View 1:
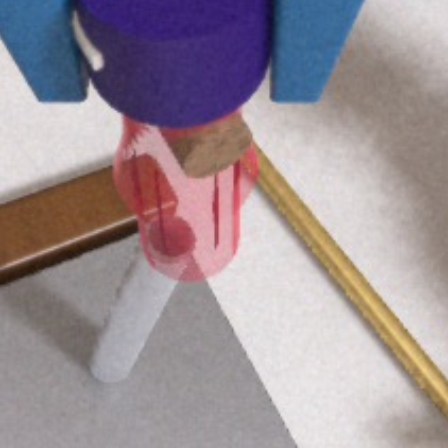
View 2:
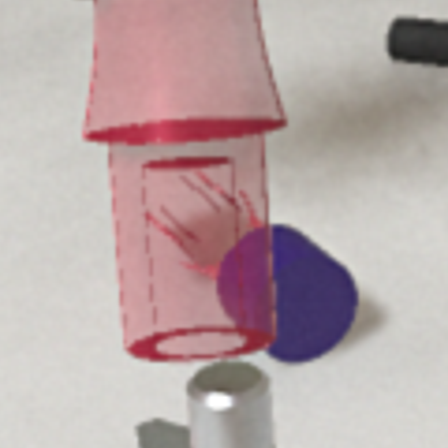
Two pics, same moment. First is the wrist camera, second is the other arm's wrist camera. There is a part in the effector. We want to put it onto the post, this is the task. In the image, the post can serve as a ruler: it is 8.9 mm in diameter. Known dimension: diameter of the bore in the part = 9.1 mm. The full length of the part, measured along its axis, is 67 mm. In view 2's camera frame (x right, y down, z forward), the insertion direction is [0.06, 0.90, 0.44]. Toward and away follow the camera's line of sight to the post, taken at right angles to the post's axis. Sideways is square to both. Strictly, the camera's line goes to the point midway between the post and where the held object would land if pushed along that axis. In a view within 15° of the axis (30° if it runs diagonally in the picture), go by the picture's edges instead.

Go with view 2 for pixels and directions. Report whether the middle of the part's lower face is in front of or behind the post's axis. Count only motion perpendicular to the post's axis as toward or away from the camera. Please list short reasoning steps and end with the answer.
View 2: lower end at (200, 343), post at (227, 377)
View 1: lower end at (190, 236), post at (170, 236)
Let g be the gap along the axis, d the offset away from view 2's camera, and s the offset to the right in view 2
s ≈ -2.4 mm
In view 2 it looks 3.6 mm out along the axis: 0.87 g + 0.5 d = 3.6
In view 1 it looks 2.8 mm across the axis (right is positive): -0.92 d - 0.4 s = 2.8
Solving: g = 5.3 mm, d = -2.0 mm
So: in front

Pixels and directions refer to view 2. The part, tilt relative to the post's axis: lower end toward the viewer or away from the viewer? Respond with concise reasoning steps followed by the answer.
If it were straight, the part would be seen about 61° from end-on
It's seen about 76° from end-on
Its rear end leans 76 - 61 = 15° away from the viewer, so its lower end points toward the viewer
So: toward
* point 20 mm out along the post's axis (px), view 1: (198, 177)
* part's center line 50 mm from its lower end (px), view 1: (177, 48)
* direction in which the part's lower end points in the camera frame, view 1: [0.00, 0.58, 0.81]
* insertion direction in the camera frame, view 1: [-0.25, 0.55, 0.79]
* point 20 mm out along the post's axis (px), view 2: (212, 202)
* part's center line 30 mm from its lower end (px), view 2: (179, 47)
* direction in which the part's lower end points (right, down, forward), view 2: [0.06, 0.98, 0.20]
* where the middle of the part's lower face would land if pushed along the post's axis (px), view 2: (204, 389)
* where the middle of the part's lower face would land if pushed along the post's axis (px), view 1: (182, 251)
